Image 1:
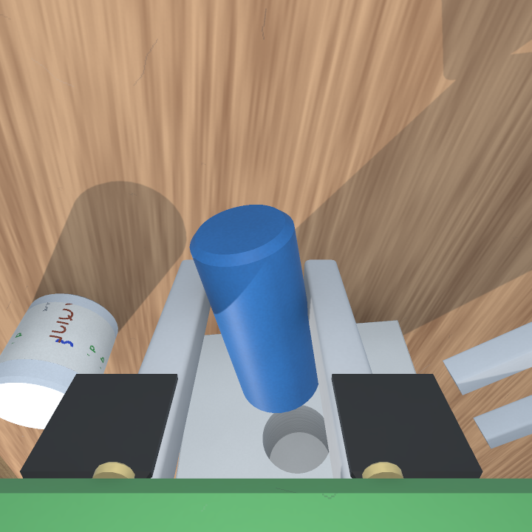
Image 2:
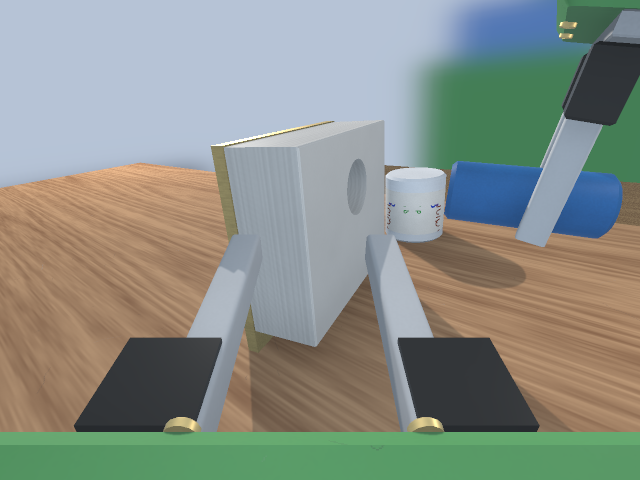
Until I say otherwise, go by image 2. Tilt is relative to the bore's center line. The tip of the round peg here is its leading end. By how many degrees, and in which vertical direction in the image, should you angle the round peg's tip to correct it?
4° down
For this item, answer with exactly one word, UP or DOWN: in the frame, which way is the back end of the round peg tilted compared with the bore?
DOWN
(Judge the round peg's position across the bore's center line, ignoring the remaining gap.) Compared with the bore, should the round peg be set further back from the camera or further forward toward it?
Further forward
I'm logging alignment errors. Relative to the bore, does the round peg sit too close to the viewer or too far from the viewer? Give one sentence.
It sits too far from the viewer.
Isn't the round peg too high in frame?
Yes
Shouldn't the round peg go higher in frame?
No
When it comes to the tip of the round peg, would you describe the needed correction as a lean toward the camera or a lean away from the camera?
Away
